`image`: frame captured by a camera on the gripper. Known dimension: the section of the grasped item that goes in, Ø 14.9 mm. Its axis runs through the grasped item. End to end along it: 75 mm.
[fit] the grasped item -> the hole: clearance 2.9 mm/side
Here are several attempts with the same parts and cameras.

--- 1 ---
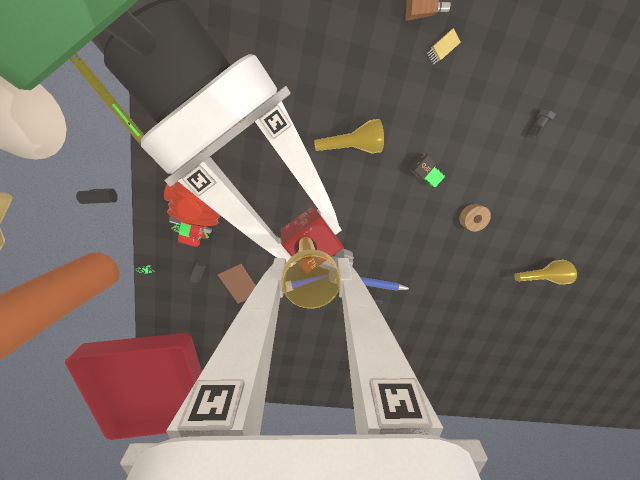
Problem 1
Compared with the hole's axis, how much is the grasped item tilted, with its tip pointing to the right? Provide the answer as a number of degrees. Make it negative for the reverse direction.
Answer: 3.1

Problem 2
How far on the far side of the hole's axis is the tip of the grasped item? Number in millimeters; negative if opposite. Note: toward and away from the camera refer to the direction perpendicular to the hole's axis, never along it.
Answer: -5.4

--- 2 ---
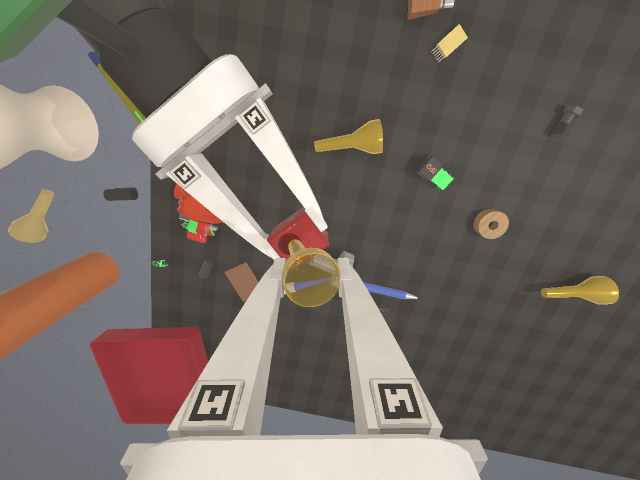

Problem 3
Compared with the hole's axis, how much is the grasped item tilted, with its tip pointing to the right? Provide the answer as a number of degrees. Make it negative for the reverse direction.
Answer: -12.0

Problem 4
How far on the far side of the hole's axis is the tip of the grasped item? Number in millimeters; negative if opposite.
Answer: -1.6

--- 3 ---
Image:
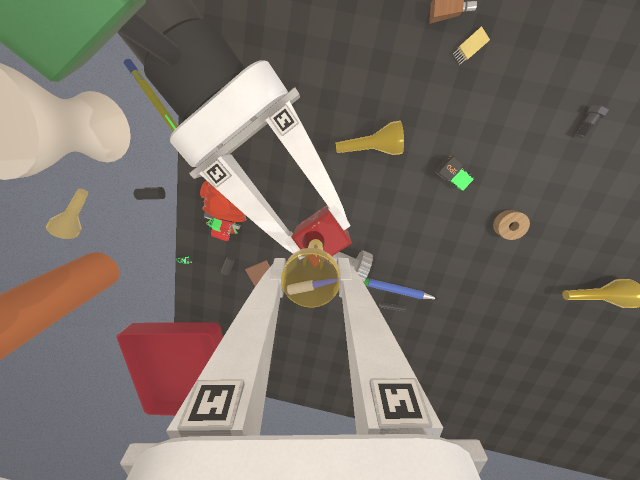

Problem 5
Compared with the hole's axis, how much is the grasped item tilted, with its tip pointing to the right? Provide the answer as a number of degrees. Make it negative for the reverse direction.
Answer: 0.0

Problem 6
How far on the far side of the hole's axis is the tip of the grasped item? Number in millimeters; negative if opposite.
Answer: -0.6

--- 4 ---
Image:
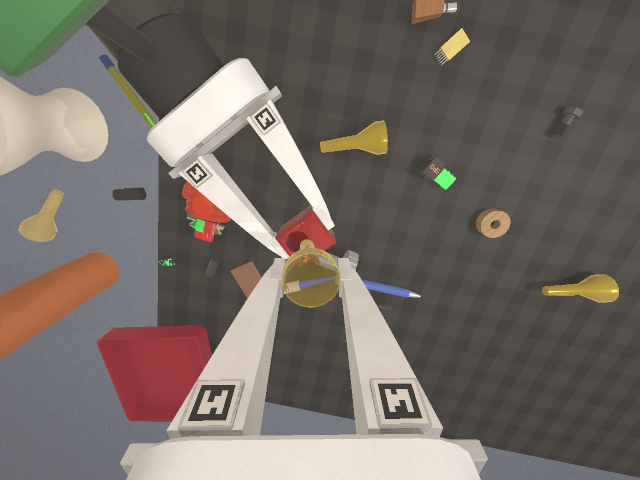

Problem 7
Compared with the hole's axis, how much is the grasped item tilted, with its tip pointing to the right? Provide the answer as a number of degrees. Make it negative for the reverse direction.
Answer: -4.0

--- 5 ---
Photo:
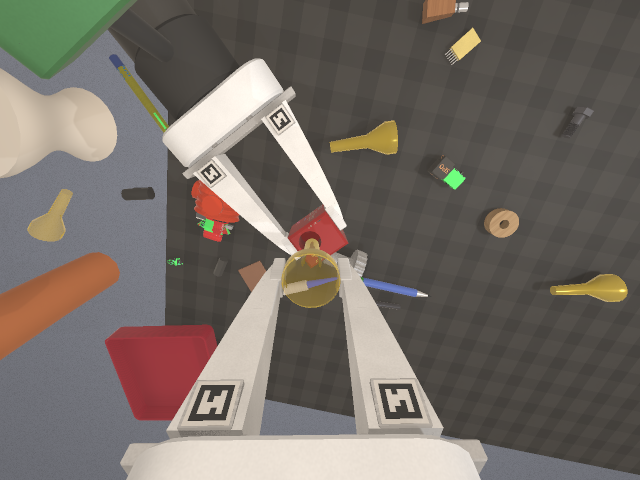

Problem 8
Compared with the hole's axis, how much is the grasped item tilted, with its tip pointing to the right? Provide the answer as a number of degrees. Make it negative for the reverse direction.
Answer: -0.4

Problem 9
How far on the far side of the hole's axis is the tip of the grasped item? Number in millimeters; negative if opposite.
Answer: -0.8

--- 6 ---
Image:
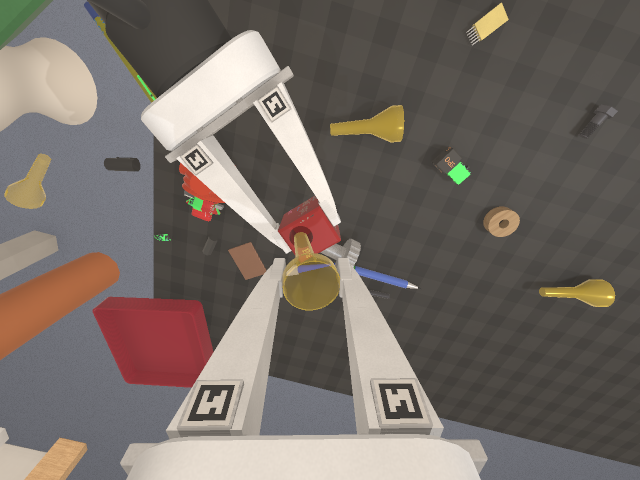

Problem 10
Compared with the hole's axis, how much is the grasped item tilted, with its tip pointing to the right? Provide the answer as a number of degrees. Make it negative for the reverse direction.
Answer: -8.9

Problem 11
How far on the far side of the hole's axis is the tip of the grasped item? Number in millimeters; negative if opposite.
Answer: 0.0

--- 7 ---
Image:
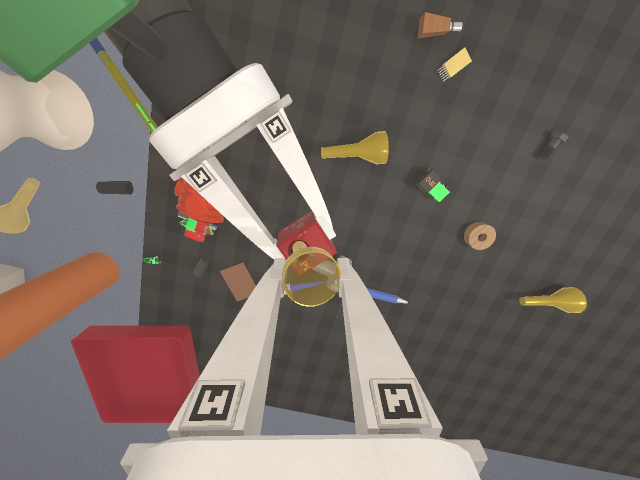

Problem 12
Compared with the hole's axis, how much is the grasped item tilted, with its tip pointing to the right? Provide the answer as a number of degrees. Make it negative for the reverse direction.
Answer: -6.0

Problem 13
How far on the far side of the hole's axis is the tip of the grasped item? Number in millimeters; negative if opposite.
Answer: -5.9

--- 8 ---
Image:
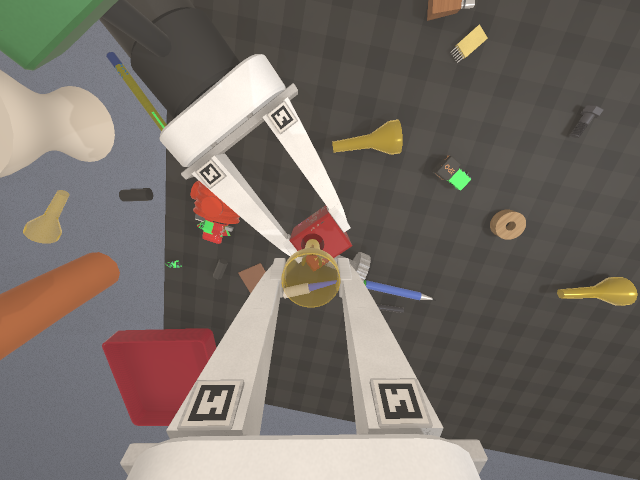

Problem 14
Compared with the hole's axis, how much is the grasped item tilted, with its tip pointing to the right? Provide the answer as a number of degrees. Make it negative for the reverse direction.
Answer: 0.0

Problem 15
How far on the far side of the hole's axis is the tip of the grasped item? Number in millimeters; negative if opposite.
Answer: 0.0
